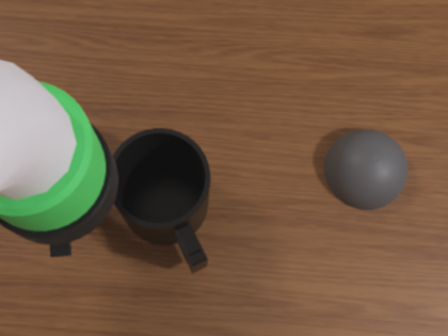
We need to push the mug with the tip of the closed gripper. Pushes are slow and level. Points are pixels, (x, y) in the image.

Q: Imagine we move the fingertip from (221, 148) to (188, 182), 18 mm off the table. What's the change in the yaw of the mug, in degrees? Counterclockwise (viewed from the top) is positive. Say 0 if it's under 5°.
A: 0
